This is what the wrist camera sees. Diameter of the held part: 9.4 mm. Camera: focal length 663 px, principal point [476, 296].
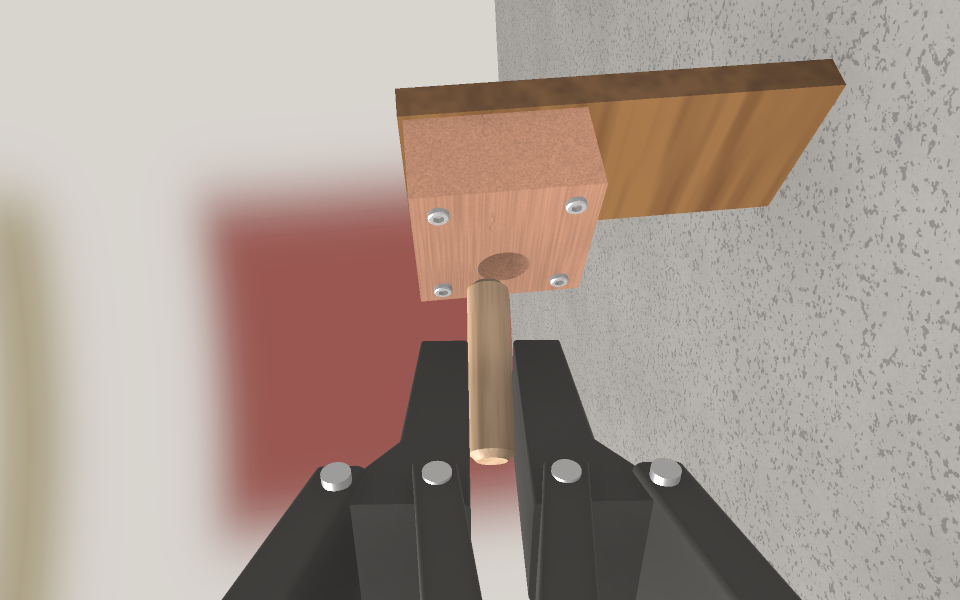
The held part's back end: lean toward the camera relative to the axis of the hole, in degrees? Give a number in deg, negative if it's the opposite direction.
-2
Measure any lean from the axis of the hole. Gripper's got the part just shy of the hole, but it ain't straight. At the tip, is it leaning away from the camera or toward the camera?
Toward
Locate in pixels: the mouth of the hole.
[503, 266]
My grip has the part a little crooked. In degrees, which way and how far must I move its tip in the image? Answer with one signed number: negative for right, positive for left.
5°
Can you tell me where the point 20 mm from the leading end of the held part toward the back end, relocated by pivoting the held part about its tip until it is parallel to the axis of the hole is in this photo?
[498, 365]
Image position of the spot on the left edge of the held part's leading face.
[473, 285]
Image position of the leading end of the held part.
[487, 284]
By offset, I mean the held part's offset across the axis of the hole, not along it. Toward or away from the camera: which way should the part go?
Toward the camera
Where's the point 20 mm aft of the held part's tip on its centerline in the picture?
[489, 367]
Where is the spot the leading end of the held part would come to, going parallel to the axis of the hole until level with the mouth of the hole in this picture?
[486, 275]
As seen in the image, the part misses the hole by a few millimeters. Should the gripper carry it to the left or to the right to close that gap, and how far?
To the right, 4 mm
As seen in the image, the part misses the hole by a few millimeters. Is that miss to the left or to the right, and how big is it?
To the left, 4 mm
